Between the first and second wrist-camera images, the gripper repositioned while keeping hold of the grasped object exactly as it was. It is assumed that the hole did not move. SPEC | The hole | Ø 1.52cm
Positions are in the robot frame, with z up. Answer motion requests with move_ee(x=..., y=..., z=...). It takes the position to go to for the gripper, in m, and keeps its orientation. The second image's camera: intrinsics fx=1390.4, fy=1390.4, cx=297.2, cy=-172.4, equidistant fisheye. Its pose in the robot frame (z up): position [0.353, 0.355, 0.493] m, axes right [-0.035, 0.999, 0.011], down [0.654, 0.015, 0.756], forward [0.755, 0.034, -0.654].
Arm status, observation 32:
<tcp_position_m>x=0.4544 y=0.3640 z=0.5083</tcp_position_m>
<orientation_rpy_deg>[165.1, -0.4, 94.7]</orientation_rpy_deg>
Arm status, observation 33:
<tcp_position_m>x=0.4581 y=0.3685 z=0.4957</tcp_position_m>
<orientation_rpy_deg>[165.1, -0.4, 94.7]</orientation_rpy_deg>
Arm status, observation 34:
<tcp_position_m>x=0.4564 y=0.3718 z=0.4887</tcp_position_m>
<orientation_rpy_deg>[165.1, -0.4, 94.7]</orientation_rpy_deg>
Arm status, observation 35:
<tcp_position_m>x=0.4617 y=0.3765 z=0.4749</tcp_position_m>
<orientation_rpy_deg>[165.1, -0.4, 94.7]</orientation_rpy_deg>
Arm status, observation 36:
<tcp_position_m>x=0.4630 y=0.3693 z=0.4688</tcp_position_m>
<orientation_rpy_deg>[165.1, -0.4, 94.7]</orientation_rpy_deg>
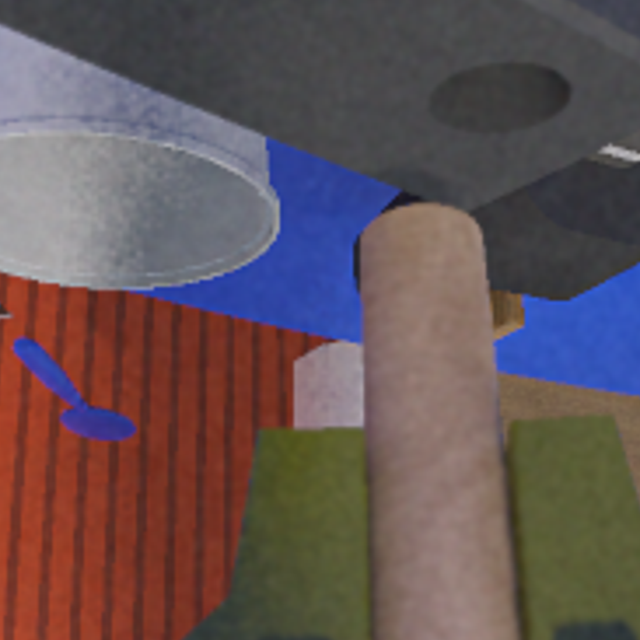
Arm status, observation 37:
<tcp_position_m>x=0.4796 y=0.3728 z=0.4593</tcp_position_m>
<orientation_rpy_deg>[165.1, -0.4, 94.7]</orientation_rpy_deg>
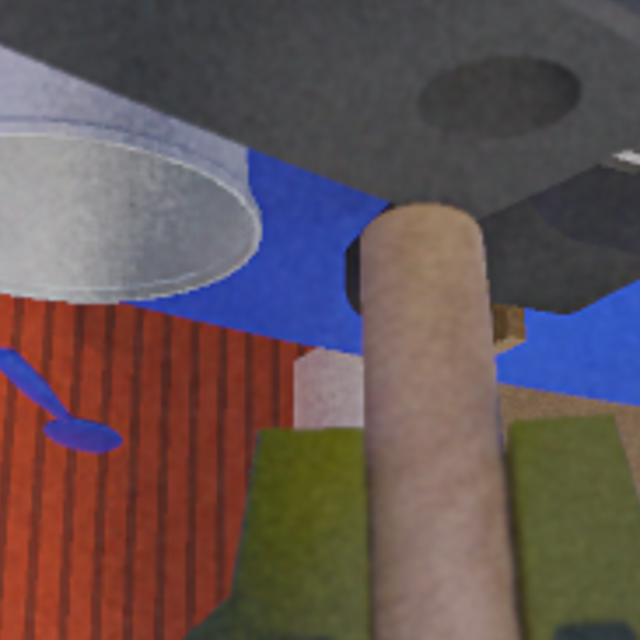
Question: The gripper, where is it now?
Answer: x=0.4796 y=0.3728 z=0.4593

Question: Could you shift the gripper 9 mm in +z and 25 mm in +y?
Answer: move_ee(x=0.4796, y=0.3978, z=0.4683)

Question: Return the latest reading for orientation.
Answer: [165.1, -0.4, 94.7]
